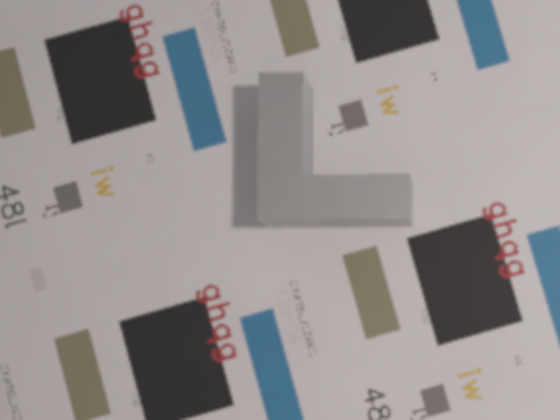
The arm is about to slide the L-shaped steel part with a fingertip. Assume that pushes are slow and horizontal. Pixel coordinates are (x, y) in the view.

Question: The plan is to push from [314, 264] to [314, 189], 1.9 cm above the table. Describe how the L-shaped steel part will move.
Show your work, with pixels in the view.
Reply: In the view, it goes mostly up.
The center of mass is at [317, 172]. Projected to the push's height, it's at [314, 169].
The push's line passes through the center of mass.
Pushing up, through the center of mass, slides it with almost no turn.
Answer: It slides along with almost no turn.
